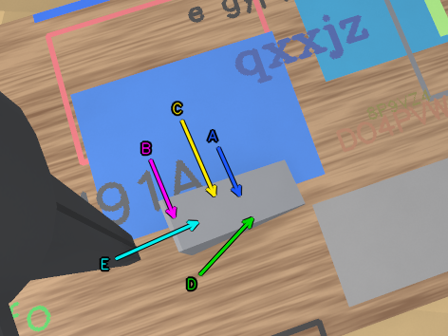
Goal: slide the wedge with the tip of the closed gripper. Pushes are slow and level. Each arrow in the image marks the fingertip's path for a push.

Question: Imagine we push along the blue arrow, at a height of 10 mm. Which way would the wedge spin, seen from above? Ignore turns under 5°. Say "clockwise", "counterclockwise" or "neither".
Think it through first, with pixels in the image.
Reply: The push goes from (218, 148) to (239, 194).
In the image, it goes mostly down.
The center of mass is at (221, 211).
The push's line passes right of the center of mass.
Pushing down, right of the center of mass, turns it clockwise.
Answer: clockwise
